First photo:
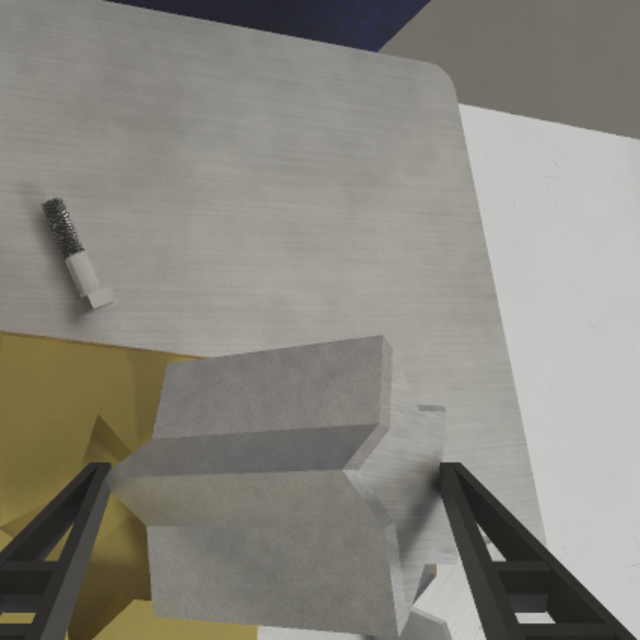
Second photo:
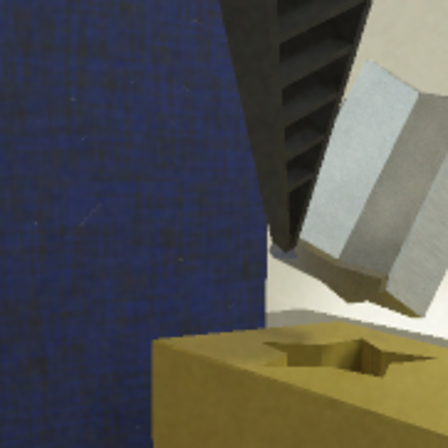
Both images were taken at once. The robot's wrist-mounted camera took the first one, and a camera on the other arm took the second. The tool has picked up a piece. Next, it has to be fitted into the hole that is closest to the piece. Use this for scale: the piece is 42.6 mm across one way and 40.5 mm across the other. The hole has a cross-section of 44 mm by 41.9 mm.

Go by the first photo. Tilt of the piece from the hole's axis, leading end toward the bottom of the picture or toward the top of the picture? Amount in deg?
2 deg up
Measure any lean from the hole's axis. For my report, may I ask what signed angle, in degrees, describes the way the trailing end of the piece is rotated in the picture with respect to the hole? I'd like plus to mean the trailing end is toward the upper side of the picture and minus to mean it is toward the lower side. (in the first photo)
-2°
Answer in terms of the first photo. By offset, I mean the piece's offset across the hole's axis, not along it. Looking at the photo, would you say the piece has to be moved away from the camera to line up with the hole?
No
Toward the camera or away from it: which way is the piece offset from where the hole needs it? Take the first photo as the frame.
Away
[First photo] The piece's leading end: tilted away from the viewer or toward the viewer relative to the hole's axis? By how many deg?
32 deg toward
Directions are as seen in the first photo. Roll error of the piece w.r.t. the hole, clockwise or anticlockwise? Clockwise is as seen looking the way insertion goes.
Anticlockwise
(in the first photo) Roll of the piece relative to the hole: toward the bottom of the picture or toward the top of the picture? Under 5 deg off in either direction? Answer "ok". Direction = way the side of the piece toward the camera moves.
ok
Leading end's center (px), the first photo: [180, 484]
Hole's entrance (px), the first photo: [121, 531]
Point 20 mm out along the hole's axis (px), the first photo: [151, 532]
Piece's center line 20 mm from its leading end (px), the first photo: [270, 481]
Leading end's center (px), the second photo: [340, 280]
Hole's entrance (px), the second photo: [341, 355]
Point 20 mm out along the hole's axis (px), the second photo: [345, 270]
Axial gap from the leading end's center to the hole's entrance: 16.3 mm
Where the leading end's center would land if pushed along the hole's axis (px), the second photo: [337, 346]
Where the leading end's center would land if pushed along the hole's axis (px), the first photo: [154, 487]
